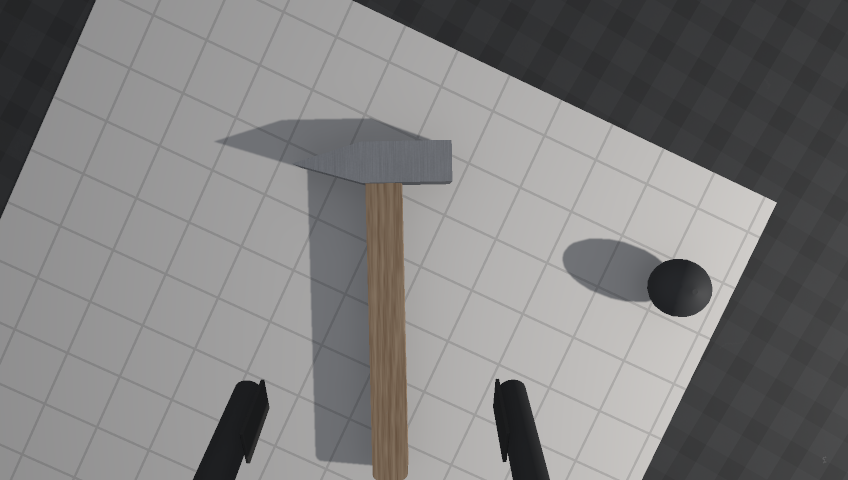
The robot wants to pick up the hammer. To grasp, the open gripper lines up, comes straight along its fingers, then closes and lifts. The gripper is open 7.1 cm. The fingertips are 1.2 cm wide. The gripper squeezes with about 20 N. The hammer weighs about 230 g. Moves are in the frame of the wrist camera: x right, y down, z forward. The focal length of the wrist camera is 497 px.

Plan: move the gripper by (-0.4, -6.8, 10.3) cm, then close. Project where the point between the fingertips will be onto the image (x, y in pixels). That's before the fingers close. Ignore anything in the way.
(391, 202)

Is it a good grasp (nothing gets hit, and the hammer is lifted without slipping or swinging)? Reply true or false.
true

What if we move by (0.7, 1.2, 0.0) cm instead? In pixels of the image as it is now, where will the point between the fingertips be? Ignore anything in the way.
(402, 432)

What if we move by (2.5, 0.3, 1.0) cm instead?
(460, 391)

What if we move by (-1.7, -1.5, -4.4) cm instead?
(288, 384)

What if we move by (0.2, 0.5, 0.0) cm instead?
(387, 409)
